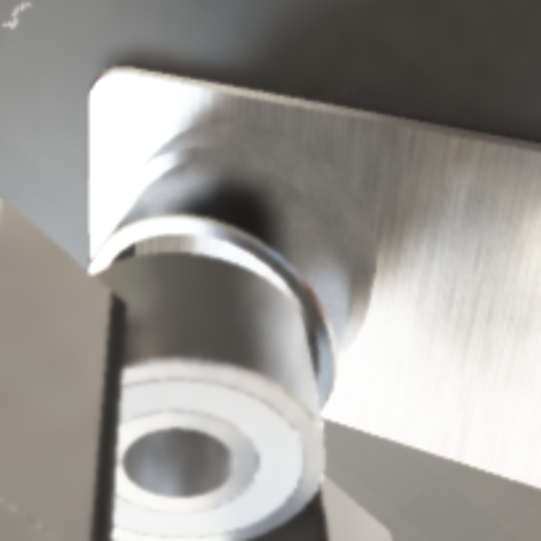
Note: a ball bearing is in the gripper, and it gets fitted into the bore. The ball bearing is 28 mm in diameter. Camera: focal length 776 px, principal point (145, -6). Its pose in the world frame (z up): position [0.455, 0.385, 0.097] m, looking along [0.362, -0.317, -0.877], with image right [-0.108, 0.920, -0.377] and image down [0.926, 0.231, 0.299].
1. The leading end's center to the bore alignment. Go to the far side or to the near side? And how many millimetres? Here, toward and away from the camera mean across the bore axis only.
Far side, 6.4 mm
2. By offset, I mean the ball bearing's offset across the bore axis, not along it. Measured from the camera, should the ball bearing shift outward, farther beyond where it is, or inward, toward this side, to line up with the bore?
Outward
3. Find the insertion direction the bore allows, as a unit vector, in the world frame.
[0.00, 0.00, -1.00]
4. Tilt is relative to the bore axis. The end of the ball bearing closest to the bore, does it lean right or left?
It leans left.
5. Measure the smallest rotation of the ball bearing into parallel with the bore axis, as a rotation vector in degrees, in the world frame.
[21, -5, 0]
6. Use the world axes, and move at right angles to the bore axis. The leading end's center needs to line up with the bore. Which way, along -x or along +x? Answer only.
+x
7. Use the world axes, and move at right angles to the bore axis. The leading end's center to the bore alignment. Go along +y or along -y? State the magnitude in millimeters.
+y, 0.6 mm
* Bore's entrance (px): (202, 334)
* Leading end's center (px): (176, 348)
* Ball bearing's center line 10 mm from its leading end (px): (177, 436)
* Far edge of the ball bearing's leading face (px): (138, 427)
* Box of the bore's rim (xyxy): [97, 232, 319, 431]
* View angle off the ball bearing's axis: 51 degrees
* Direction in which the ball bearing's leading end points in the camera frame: [0.03, -0.44, 0.90]
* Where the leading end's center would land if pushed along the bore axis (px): (205, 290)
